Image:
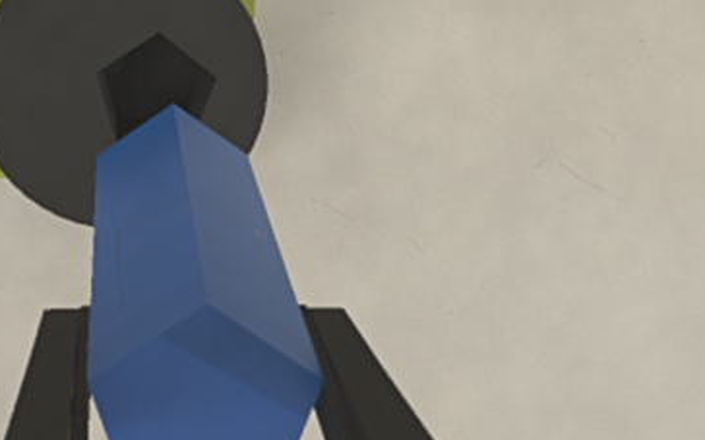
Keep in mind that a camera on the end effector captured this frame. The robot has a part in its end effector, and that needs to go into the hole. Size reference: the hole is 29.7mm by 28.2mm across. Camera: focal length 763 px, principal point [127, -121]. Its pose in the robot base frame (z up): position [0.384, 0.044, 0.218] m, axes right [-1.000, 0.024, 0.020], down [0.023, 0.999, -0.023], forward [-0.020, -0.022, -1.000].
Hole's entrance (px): [155, 94]
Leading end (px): [172, 178]
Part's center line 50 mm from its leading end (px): [201, 386]
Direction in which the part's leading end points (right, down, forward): [-0.02, -0.15, 0.99]
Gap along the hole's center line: 40 mm
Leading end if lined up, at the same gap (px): [166, 168]
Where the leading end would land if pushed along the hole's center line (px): [160, 102]

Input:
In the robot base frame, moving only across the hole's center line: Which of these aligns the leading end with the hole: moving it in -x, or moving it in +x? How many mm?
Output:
+x, 1 mm

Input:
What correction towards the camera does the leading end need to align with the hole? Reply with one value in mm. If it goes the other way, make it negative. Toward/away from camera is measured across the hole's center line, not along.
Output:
2

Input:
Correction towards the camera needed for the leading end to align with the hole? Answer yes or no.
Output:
Yes

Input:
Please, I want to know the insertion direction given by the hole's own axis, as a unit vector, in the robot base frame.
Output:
[-0.01, -0.09, -1.00]

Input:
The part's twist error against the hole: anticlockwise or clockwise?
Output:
The twist error is anticlockwise.

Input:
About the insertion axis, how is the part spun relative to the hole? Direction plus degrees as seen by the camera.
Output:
CCW 3°

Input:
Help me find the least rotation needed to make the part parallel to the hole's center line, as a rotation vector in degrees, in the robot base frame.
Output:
[4, 0, 0]

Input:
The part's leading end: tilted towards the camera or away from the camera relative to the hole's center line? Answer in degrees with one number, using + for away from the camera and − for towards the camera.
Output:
-4

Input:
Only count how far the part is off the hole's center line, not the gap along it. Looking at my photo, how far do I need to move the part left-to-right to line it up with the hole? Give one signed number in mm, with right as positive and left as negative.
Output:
-1 mm

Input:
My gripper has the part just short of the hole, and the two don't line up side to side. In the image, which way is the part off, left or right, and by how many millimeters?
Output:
Right, 1 mm

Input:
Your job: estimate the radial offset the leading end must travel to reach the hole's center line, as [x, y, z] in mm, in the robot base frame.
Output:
[1.1, -2.1, 0.2]
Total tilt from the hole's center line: 4°
